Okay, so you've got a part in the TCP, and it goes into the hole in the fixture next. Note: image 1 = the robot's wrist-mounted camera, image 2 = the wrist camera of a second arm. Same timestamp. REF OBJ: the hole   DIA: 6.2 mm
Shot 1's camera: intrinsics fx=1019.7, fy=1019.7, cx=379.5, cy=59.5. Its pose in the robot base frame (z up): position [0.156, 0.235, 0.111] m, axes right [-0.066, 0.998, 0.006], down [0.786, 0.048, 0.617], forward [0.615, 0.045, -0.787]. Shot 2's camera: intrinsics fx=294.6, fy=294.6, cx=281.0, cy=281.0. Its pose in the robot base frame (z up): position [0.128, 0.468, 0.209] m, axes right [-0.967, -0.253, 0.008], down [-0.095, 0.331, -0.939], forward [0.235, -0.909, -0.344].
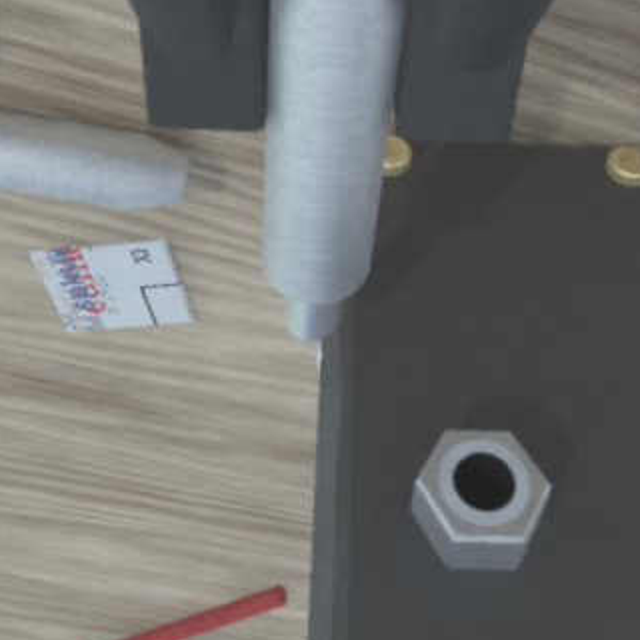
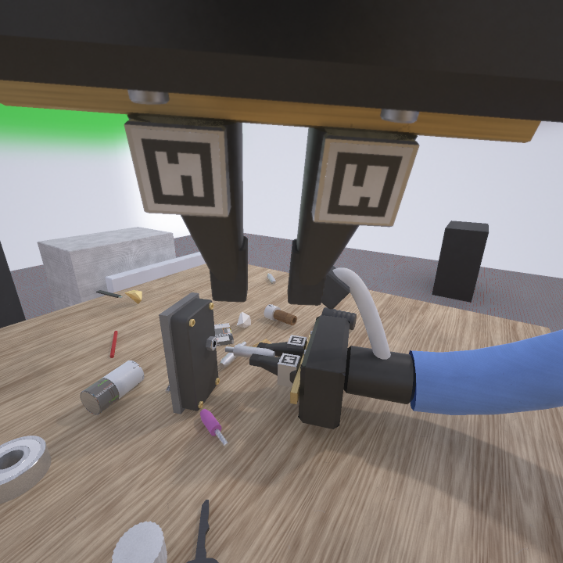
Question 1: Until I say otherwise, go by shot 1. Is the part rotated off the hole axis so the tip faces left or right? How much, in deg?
left, 2.1°
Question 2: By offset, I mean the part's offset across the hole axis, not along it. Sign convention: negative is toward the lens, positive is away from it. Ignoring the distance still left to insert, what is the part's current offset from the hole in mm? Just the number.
14
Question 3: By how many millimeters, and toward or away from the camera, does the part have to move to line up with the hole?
14 mm toward the camera.
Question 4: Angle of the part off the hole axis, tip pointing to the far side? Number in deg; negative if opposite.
3.1
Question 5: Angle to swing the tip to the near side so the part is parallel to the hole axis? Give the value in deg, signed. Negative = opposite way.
3.1
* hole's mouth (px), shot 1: [484, 481]
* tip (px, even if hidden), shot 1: [310, 322]
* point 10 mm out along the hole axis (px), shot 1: [498, 423]
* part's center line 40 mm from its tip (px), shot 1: [335, 39]
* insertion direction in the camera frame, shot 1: [-0.07, 0.79, 0.62]
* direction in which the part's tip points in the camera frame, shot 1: [-0.10, 0.75, 0.66]
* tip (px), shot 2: [225, 349]
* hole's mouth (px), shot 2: [214, 344]
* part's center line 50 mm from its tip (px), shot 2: [272, 355]
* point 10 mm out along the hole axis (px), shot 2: [224, 345]
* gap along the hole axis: 2 mm
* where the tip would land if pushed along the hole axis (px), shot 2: [223, 348]
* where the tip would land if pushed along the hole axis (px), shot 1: [310, 335]
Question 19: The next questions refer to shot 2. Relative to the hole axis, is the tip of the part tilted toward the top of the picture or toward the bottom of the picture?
down
